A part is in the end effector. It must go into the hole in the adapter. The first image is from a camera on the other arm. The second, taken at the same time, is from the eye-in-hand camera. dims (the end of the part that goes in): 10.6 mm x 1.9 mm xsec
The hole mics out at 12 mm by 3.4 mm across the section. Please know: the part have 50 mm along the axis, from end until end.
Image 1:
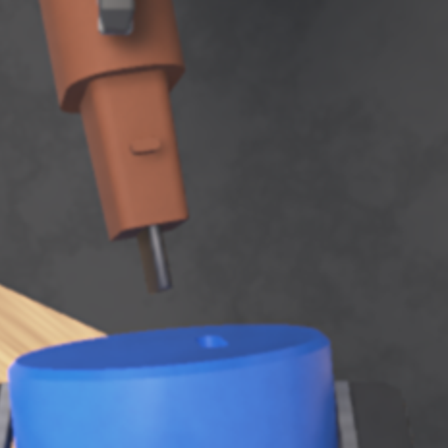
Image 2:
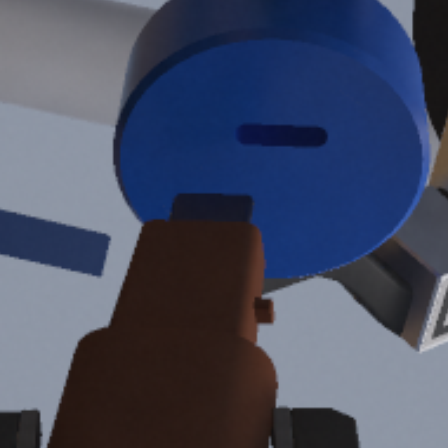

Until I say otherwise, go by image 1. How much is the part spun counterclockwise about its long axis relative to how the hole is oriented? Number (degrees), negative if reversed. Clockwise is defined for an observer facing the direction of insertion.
7

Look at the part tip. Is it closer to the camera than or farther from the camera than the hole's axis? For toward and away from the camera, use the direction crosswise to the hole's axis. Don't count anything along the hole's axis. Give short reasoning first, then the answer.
Image 1: tip at (160, 291), hole at (210, 341)
Image 2: tip at (214, 198), hole at (281, 135)
Let g be the gap along the axis, d the offset away from image 1's camera, and s the offset to the right in image 1
s ≈ -6.2 mm
In image 1 it looks 7.5 mm out along the axis: 0.99 g + 0.12 d = 7.5
In image 2 it looks -8.4 mm across the axis (right is positive): -0.99 d + 0.12 s = -8.4
Solving: g = 6.6 mm, d = 7.7 mm
Final answer: farther

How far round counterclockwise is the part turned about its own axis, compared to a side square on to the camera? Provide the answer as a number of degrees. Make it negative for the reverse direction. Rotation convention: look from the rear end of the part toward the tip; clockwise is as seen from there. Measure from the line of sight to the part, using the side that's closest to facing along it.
11

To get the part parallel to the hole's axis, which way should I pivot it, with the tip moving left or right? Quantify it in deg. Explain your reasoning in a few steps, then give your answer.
Tip at (160, 291)
30 mm back along its center line: (118, 76)
If it were straight, that would be at (140, 69)
The difference has a component of 23.3 px left
At about 7.32 px/mm, that's 23.3 / 7.32 = 3.2 mm
Its rear end leans asin(3.2 / 30) = 6° that way, so its tip points right
Final answer: 6° left

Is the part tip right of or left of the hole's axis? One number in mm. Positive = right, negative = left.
-6.2

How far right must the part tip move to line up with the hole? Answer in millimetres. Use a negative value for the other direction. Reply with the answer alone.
6.2
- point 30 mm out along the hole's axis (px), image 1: (191, 108)
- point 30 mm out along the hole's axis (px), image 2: (277, 298)
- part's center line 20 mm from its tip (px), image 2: (188, 318)
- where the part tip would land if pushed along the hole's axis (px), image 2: (216, 166)
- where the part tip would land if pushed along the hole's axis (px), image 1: (164, 339)

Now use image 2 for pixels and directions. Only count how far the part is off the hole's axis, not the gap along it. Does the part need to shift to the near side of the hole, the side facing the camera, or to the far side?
near

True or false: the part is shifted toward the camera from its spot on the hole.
False
